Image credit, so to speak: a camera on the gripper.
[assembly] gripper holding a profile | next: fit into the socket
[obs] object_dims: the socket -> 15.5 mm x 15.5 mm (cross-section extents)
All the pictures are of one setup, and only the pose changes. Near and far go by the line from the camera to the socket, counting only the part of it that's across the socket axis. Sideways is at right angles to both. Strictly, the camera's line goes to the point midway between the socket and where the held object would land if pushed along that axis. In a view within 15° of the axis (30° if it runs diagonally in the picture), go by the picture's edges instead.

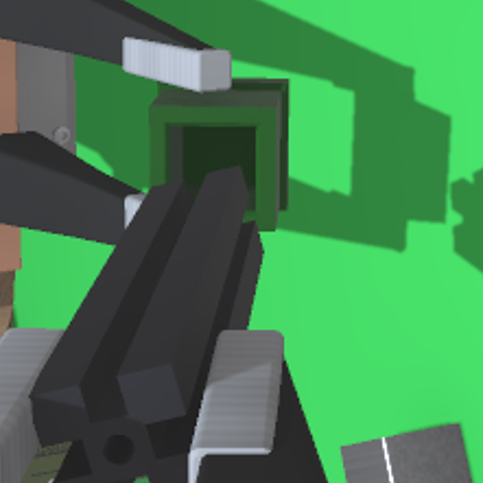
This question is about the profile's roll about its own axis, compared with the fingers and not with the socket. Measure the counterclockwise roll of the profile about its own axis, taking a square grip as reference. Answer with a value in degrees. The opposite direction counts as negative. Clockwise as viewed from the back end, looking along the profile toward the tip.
15
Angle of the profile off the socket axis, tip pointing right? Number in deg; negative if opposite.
1
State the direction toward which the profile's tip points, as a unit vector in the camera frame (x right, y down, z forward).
[0.02, -0.20, 0.98]

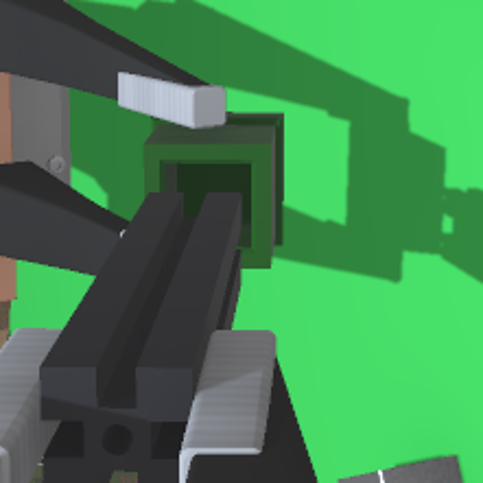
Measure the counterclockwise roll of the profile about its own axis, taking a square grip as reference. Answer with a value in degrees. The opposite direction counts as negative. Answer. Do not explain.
0
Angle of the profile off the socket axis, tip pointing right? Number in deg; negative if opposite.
0
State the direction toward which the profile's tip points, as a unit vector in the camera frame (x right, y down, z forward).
[0.00, -0.14, 0.99]

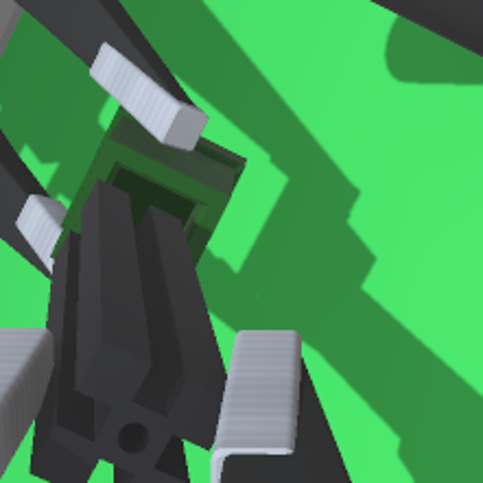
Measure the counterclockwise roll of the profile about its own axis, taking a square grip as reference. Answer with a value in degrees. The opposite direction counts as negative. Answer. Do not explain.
-29
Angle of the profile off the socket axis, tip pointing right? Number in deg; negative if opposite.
-7
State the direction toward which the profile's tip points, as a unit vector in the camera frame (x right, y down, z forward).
[-0.18, -0.14, 0.97]

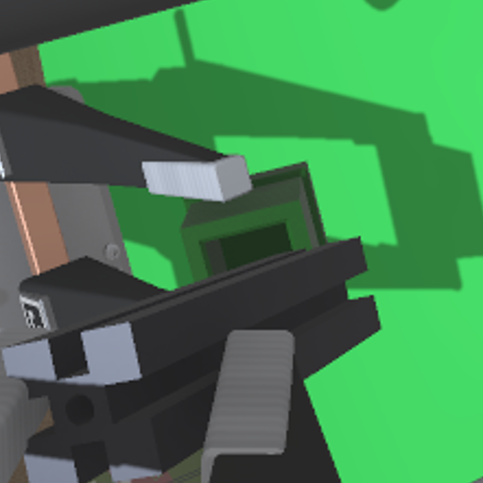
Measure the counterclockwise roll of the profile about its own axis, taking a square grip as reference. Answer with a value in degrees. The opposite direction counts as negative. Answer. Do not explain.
14
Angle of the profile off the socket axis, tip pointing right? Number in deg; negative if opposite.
19
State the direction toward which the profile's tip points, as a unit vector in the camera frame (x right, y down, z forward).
[0.32, 0.00, 0.95]

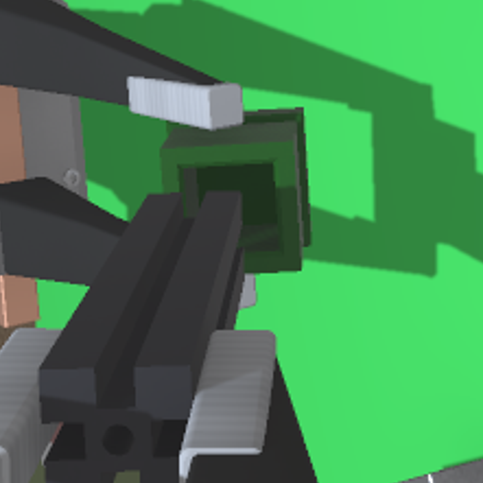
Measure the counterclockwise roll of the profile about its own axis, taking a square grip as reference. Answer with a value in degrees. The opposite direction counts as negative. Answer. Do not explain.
2
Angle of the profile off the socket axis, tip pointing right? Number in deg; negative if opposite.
0
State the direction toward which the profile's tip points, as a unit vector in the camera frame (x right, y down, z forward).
[0.00, -0.15, 0.99]

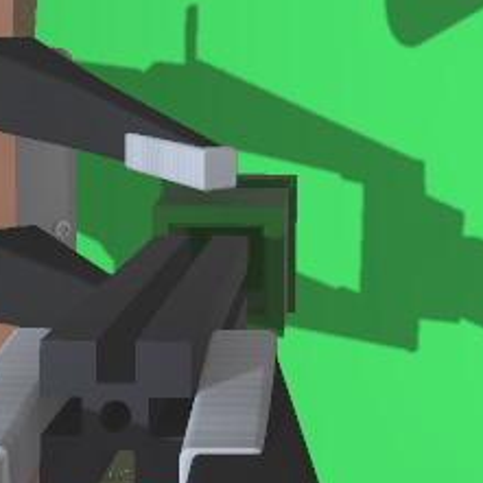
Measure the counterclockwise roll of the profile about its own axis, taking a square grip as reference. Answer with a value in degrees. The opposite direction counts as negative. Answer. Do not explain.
0
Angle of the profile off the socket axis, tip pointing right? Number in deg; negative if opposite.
0
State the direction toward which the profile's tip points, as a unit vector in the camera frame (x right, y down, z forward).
[0.01, -0.02, 1.00]

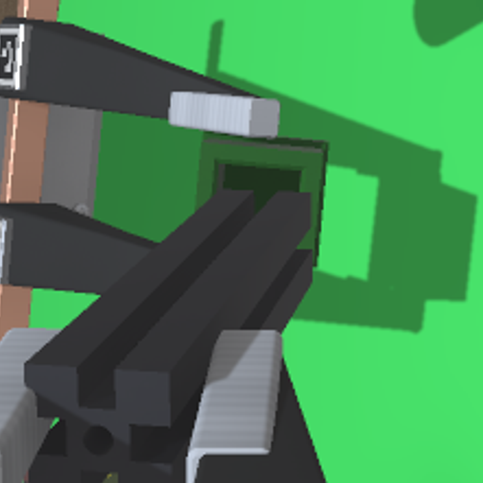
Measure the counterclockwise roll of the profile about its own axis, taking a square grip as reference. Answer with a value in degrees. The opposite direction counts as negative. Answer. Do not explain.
1
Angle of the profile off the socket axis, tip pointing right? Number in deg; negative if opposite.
11
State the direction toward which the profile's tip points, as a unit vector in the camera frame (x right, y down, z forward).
[0.17, -0.15, 0.97]
